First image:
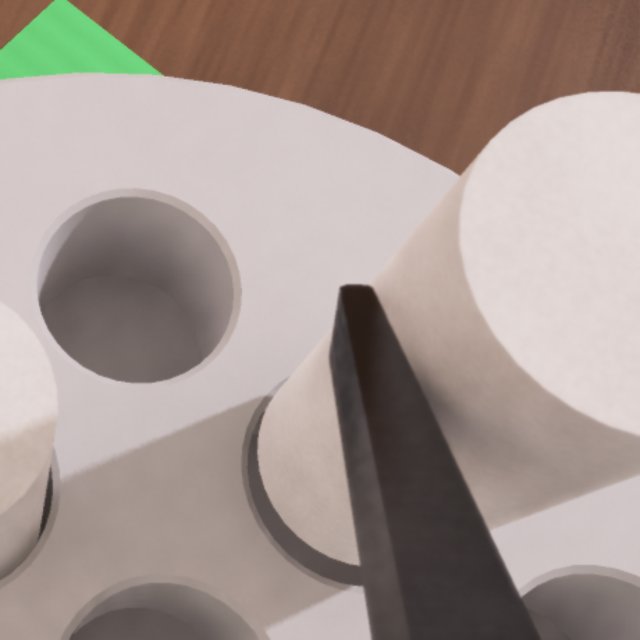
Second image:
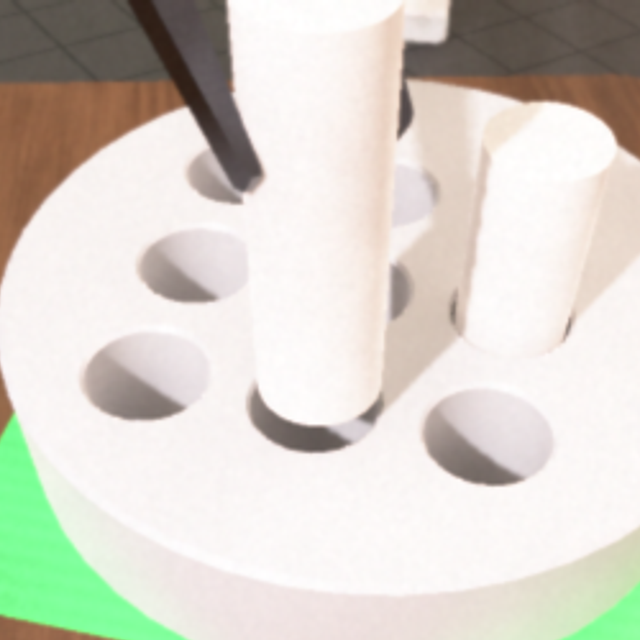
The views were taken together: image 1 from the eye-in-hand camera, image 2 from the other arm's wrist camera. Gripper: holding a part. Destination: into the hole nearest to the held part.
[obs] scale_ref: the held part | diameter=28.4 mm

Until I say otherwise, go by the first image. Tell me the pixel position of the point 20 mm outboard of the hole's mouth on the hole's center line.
[395, 443]
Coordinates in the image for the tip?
[358, 460]
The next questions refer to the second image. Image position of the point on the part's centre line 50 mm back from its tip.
[318, 186]
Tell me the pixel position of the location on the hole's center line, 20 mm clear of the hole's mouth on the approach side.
[314, 335]
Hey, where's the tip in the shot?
[319, 383]
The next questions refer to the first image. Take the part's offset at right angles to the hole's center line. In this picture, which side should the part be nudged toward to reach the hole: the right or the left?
It should be nudged toward the right.
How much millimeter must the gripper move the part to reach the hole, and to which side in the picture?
1.0 mm to the right
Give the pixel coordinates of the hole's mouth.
[355, 473]
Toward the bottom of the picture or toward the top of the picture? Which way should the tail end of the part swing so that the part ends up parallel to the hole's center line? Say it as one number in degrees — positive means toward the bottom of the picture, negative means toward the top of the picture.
-1
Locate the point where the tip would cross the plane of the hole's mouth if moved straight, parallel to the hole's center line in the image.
[348, 468]
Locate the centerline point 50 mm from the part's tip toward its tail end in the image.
[486, 370]
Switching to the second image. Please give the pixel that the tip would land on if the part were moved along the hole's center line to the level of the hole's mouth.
[319, 401]
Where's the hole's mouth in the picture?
[314, 401]
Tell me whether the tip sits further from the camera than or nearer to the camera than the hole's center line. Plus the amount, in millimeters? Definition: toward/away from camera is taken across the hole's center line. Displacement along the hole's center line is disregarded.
Nearer, 0.1 mm
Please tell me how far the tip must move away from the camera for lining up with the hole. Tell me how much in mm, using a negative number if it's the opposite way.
0.1
